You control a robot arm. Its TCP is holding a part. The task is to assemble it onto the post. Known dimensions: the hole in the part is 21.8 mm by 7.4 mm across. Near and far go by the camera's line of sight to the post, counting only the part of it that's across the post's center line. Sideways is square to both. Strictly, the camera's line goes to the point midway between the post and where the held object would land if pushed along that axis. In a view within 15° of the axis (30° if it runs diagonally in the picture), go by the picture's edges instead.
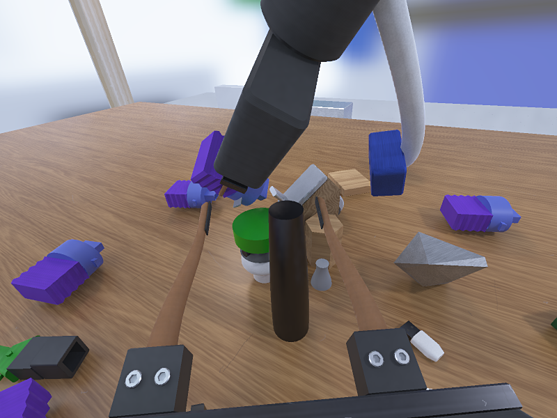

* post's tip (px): (272, 191)
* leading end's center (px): (265, 189)
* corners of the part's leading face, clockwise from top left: (263, 181), (269, 178), (266, 198), (260, 201)
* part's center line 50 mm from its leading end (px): (226, 168)
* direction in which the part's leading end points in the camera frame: [0.71, 0.37, 0.60]
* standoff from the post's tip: 13.2 mm
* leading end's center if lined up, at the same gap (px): (264, 184)
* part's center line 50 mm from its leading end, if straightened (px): (228, 162)
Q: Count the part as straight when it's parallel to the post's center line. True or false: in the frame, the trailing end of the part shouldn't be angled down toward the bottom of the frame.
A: True
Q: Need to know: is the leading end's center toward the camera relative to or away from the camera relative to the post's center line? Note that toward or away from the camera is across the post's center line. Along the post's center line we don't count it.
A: toward
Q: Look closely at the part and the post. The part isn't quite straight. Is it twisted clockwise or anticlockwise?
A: clockwise
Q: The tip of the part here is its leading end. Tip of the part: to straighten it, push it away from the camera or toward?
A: Toward
